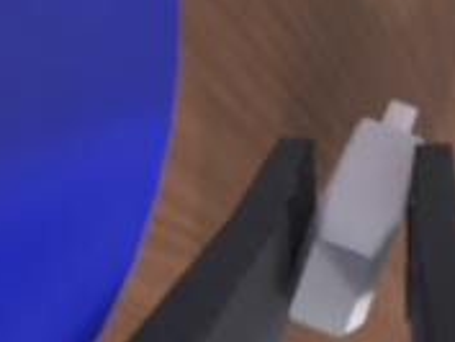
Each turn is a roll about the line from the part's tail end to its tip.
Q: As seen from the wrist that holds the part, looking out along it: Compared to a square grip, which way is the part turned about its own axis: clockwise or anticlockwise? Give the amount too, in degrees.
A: Clockwise, 18 deg
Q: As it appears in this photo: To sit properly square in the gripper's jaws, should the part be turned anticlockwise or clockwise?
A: Anticlockwise
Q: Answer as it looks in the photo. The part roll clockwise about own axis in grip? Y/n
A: Yes
